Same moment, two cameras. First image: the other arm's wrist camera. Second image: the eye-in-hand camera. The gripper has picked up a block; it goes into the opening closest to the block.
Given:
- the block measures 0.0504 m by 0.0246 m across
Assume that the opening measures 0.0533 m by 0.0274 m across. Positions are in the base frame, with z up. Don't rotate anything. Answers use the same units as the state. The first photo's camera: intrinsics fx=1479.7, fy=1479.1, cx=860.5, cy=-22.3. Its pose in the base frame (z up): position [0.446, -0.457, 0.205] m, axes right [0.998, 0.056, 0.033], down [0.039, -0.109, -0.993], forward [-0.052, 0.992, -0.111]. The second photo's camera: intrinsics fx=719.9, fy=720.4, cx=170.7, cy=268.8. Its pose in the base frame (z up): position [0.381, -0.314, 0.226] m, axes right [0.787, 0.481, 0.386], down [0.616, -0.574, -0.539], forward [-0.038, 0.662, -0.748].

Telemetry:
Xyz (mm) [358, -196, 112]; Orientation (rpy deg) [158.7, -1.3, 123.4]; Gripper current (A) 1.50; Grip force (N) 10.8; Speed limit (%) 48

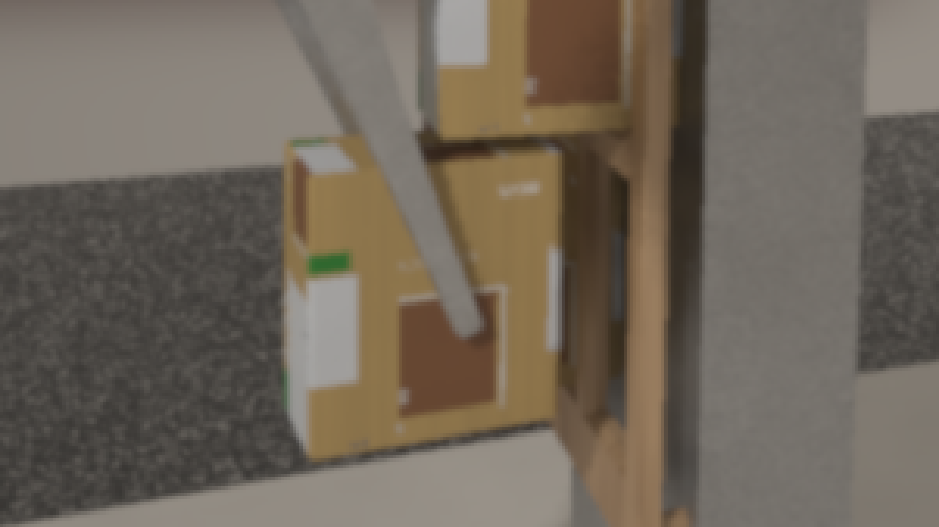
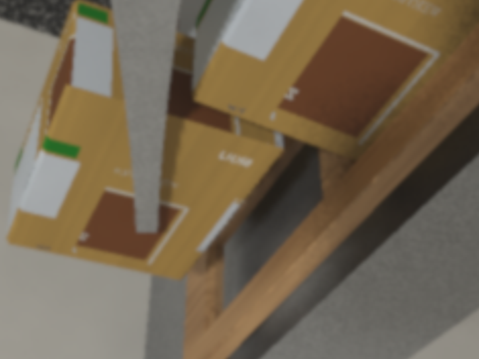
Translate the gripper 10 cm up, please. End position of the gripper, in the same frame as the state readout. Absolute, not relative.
[358, -196, 212]
